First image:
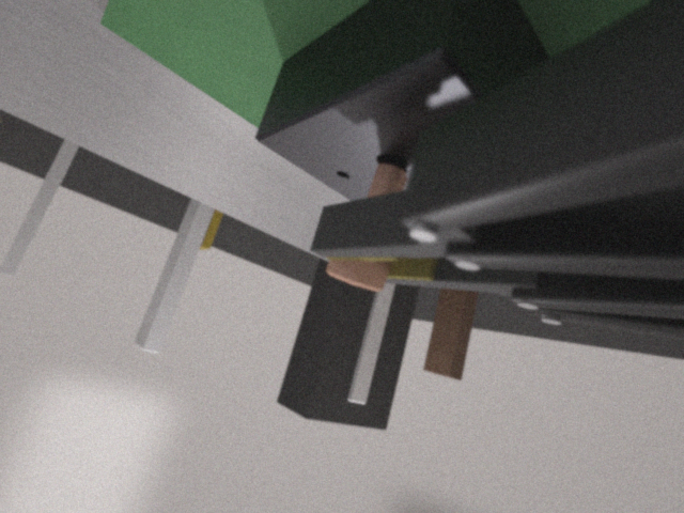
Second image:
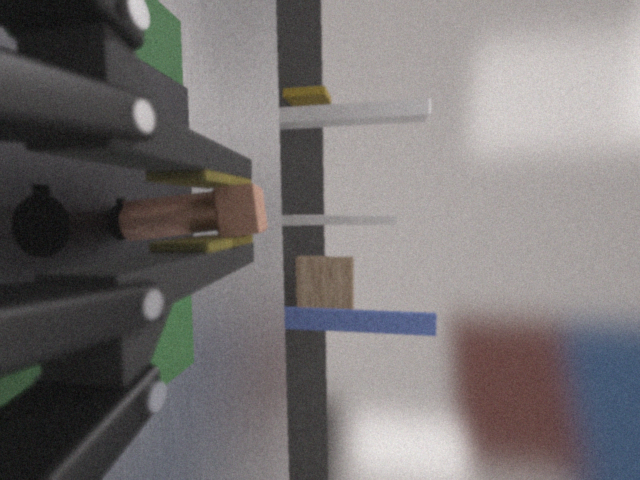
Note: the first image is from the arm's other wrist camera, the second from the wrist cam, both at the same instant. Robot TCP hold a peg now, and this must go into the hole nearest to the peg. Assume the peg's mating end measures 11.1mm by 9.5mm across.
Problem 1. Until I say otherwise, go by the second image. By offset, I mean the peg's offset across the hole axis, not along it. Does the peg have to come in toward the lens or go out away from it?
out

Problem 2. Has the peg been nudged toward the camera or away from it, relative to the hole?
Toward it

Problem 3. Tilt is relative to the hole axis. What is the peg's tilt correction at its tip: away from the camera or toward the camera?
The tip needs 12° away from the camera.

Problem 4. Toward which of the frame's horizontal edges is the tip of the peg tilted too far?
Toward the bottom edge

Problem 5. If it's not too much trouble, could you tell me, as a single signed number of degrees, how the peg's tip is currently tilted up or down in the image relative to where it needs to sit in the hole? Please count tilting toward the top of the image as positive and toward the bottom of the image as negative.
-6°
